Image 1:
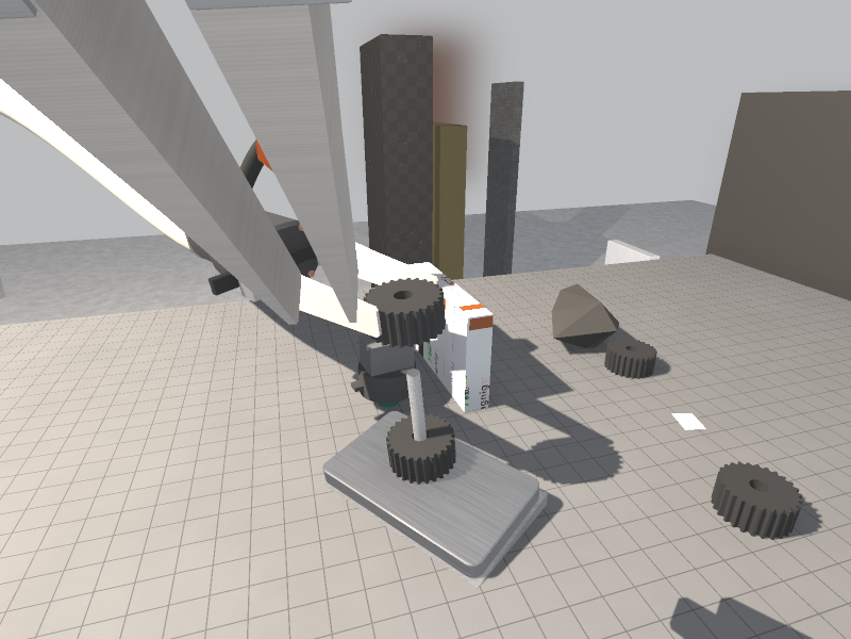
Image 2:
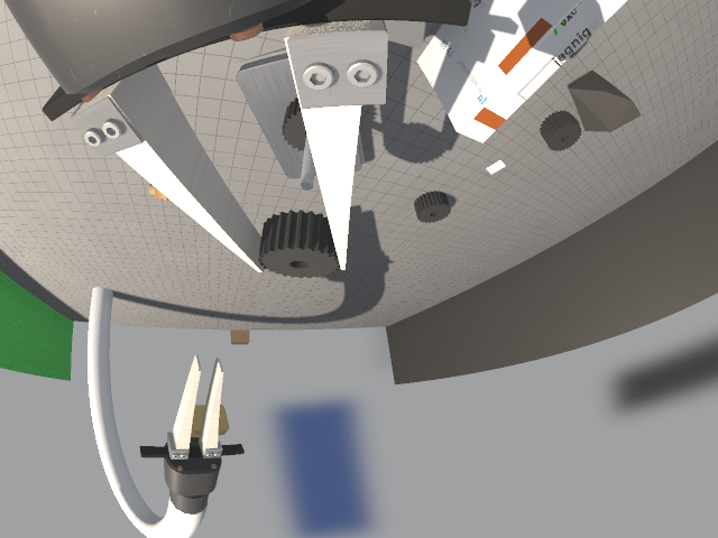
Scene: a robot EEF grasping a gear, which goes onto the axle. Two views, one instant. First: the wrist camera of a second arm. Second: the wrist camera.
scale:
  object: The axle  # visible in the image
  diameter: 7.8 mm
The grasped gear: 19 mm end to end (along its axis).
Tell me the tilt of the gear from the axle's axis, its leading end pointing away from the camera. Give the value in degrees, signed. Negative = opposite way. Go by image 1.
0

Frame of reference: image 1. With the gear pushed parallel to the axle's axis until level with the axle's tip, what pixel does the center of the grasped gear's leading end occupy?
[412, 372]

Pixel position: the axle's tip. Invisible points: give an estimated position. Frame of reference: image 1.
[413, 372]

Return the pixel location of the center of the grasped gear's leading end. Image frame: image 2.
[302, 230]

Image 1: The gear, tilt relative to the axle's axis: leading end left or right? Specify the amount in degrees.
0°

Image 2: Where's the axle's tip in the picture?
[306, 186]

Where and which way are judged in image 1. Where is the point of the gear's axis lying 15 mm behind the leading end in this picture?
[404, 302]

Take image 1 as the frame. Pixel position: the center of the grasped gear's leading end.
[407, 326]

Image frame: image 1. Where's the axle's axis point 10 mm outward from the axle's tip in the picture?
[411, 358]

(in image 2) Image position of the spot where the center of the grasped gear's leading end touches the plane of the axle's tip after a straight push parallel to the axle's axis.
[306, 185]

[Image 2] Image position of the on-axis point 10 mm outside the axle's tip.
[305, 200]

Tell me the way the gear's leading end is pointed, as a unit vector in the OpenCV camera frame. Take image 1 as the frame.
[0.08, 0.87, 0.49]

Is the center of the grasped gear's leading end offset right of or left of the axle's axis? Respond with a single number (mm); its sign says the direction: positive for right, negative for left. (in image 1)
-0.4

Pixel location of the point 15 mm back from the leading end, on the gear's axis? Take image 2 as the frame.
[300, 256]
